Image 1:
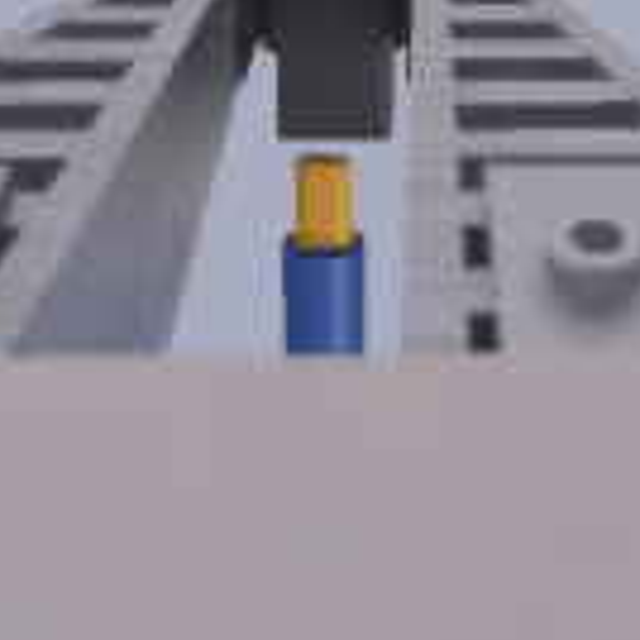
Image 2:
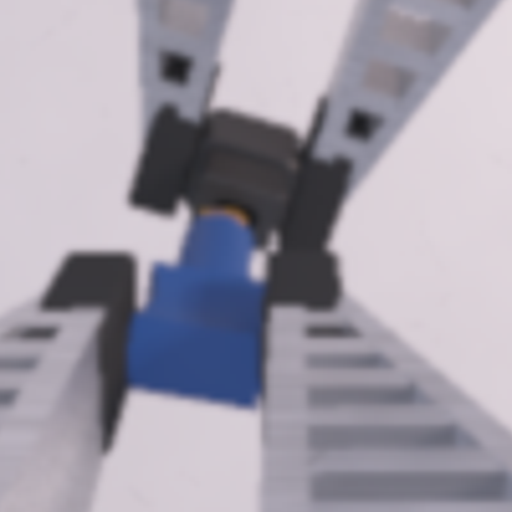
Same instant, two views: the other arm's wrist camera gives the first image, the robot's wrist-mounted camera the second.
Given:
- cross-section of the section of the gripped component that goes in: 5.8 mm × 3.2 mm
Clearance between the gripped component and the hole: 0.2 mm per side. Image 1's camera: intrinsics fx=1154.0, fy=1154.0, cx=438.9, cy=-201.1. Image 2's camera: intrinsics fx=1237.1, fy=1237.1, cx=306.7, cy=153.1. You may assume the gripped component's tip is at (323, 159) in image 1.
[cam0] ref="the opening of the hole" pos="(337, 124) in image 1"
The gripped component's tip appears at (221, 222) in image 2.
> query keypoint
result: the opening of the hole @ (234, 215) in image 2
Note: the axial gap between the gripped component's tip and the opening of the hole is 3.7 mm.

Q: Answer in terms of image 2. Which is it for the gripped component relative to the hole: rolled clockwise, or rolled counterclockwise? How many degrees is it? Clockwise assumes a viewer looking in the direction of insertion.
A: Unclear from this view: somewhere between 6.0° clockwise and 23.0° counterclockwise. I'd look again from closer, or from another side.
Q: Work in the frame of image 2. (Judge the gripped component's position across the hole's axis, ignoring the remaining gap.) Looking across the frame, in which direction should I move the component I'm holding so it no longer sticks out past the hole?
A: To the right.
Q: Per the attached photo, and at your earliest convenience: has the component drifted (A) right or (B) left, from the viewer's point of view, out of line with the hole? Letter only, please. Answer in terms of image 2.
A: B
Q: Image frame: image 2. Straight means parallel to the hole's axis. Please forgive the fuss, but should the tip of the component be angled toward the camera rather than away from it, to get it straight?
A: Yes
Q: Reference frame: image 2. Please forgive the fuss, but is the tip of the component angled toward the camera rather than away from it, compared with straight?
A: No
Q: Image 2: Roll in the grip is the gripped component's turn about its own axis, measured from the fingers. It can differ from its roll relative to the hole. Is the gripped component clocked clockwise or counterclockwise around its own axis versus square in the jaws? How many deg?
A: Can't tell exactly from this view: somewhere between 19.0° clockwise and 10.0° counterclockwise. A closer look or another angle would help.
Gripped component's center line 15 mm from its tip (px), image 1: (324, 302)
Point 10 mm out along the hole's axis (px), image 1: (339, 214)
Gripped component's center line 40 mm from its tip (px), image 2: (198, 350)
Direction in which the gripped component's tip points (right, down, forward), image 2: [-0.01, -0.25, 0.97]
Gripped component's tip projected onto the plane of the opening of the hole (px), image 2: (224, 210)
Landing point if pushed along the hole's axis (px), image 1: (322, 125)
